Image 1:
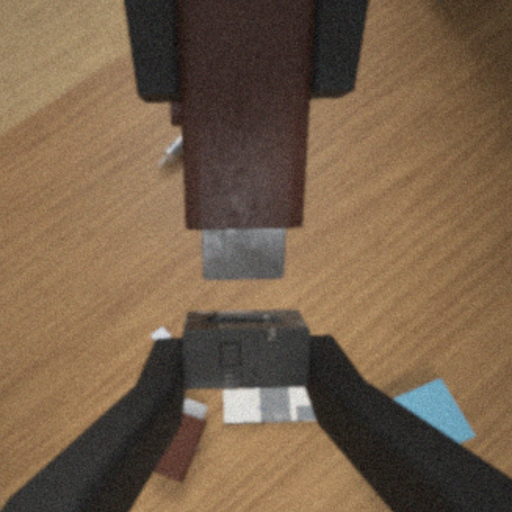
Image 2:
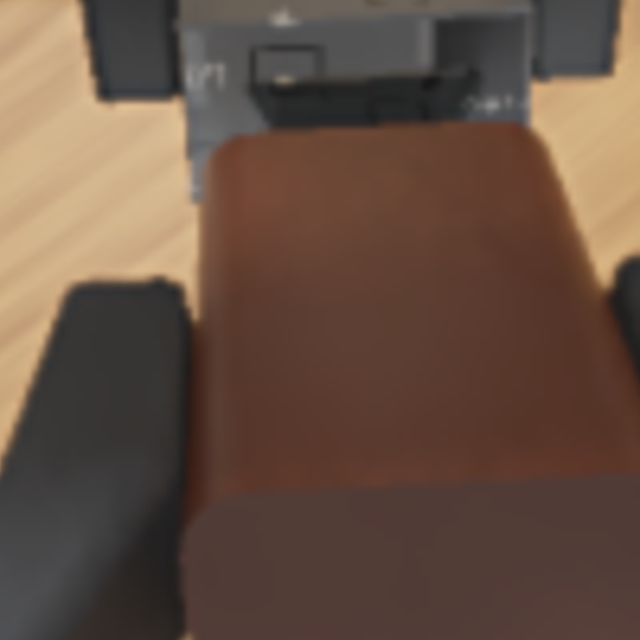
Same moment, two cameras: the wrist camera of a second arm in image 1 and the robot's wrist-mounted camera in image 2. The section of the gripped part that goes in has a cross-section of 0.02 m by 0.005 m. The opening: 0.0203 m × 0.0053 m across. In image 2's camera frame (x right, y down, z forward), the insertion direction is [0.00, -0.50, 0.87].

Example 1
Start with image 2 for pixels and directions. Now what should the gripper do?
It's lined up and straight, so slide it straight in.
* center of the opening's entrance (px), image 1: (242, 318)
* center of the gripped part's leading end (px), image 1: (243, 277)
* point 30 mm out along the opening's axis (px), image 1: (243, 195)
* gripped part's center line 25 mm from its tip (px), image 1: (243, 168)
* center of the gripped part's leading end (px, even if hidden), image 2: (368, 154)
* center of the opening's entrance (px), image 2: (361, 110)
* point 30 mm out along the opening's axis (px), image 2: (382, 247)
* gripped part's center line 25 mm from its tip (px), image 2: (387, 279)
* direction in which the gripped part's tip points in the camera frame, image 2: [0.00, -0.50, 0.87]
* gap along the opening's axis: 11 mm
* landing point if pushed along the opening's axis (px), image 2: (361, 110)
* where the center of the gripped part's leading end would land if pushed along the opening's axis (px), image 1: (242, 318)

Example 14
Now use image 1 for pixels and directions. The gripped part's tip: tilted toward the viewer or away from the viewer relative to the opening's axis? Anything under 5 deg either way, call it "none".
none

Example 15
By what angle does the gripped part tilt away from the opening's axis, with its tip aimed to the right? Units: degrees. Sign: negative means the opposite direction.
0
